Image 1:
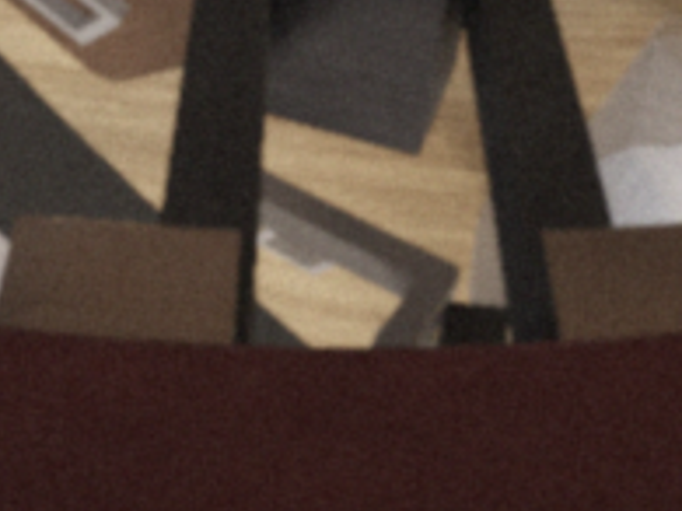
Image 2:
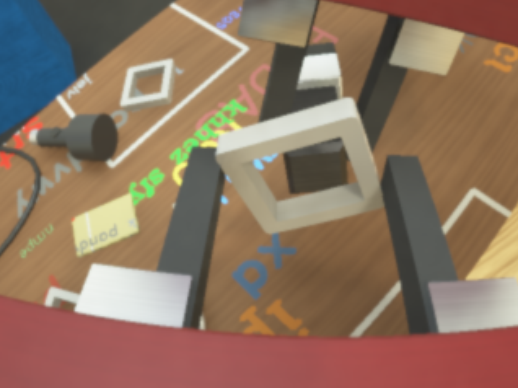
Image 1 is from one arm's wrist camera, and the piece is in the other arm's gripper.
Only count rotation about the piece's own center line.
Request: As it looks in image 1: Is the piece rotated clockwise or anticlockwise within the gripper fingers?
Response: Clockwise
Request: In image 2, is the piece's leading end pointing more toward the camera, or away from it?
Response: Away
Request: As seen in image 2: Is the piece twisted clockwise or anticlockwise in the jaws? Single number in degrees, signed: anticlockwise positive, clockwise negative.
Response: +23
